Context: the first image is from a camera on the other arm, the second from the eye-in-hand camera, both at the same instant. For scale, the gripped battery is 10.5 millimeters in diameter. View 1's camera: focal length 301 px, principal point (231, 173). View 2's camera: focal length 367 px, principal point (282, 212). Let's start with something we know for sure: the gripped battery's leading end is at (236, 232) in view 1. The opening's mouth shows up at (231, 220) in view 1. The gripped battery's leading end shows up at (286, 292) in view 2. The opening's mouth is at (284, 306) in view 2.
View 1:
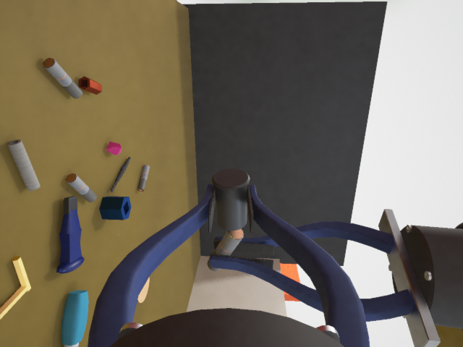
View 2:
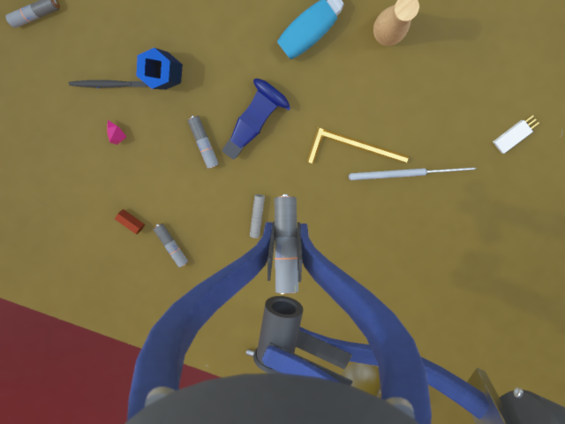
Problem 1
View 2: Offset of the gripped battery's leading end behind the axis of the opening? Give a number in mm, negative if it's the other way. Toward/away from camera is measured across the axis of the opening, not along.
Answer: -2.6
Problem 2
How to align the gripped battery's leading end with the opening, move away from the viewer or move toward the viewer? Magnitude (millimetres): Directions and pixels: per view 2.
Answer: away, 2.6 mm
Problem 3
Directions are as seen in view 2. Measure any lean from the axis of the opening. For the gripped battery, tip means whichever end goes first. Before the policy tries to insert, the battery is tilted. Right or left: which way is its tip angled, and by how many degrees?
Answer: Right, 12 degrees
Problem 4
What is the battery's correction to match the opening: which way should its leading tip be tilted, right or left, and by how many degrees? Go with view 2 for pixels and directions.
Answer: Left, 12 degrees
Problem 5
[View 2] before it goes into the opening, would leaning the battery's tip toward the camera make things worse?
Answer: yes
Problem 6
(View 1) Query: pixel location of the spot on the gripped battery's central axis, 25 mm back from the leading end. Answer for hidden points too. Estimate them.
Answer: (222, 251)
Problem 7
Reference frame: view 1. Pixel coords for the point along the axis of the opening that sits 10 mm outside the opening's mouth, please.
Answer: (232, 233)
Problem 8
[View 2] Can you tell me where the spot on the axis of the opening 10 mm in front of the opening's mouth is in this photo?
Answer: (287, 287)
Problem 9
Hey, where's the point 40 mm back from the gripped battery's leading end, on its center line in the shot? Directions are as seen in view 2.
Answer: (285, 205)
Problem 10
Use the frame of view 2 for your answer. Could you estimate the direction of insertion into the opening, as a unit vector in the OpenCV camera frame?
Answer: [-0.16, 0.94, 0.31]
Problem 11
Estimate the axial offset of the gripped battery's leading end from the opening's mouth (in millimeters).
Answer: 9.1 mm
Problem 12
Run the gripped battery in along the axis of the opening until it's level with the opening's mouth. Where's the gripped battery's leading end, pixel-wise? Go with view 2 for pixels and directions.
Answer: (283, 309)
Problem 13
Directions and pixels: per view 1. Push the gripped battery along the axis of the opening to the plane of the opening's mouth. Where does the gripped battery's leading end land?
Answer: (236, 221)
